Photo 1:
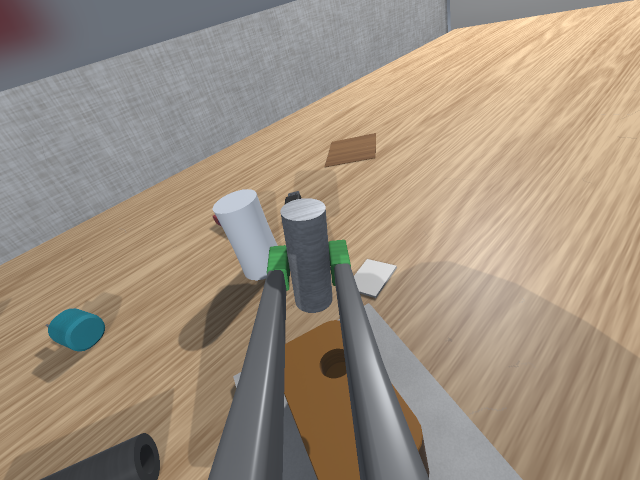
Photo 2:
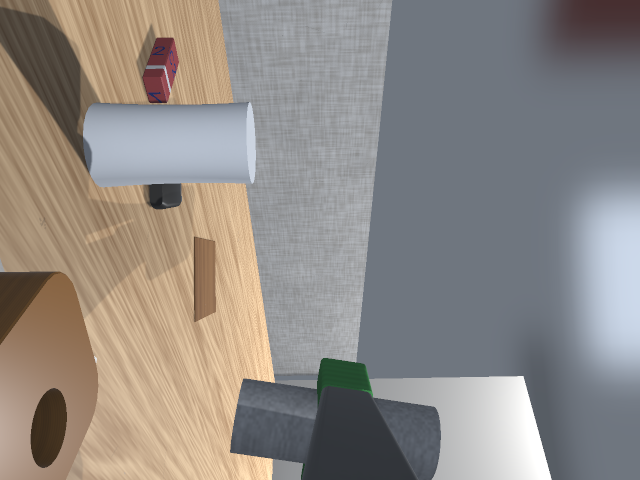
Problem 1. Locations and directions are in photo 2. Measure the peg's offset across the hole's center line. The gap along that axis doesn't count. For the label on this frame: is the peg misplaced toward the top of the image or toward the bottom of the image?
Top
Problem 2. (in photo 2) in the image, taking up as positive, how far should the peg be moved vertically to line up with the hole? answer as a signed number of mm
-1.7 mm
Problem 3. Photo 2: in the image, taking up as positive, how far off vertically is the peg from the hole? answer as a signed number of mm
+1.7 mm
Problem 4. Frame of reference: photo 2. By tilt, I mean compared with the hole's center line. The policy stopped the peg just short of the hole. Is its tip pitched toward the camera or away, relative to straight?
Its tip is pitched toward the camera.
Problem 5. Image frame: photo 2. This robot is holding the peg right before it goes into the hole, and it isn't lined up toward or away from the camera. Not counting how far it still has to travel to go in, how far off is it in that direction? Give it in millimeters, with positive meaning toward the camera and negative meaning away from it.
-3.5 mm
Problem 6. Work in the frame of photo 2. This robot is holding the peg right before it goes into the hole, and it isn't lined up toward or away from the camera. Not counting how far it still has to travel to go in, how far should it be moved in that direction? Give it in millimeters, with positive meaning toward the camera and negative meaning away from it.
+3.5 mm
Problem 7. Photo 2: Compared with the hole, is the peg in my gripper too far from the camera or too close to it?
It's too far from the camera.
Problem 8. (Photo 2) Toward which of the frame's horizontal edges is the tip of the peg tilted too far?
Toward the top edge
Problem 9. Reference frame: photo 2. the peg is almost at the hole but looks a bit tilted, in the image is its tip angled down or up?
its tip is angled up.
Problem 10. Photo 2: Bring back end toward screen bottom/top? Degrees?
Toward screen top, 9°
